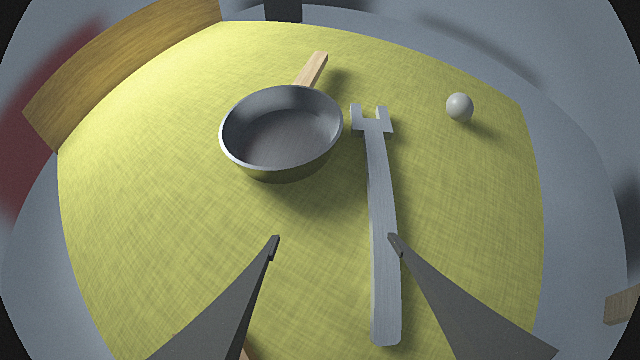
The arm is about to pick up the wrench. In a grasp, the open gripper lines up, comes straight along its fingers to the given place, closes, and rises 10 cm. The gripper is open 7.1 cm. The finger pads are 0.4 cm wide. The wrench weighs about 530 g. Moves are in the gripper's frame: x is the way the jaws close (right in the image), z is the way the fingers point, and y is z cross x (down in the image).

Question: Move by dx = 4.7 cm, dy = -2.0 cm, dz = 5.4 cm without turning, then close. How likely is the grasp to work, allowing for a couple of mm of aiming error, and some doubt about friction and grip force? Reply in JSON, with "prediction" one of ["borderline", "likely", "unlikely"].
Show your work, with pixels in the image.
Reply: Open fingertips: [343, 187] and [418, 186]
Their height above the table: 0.9 cm
Way in: clear.
The fingers overlap it by 0.6 cm from their tips.
Width at the pads: 2.0 cm
Once gripped, the pads press on it head-on.
Weight: about 530 g
Center of mass: [379, 185]
The pads can hold that.
Answer: {"prediction": "likely"}
